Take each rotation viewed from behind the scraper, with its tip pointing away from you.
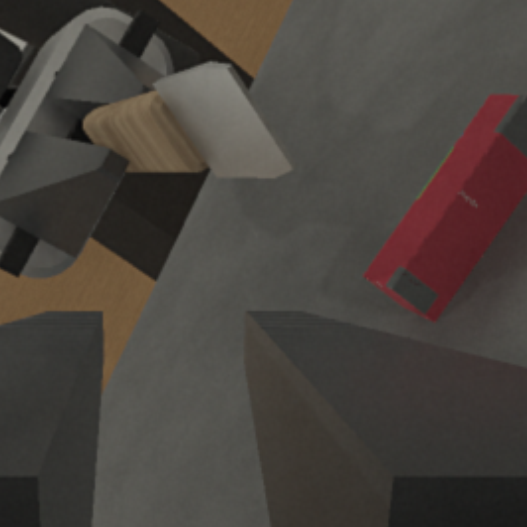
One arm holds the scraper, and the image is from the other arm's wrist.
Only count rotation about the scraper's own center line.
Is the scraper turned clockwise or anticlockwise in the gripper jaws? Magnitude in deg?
23° anticlockwise
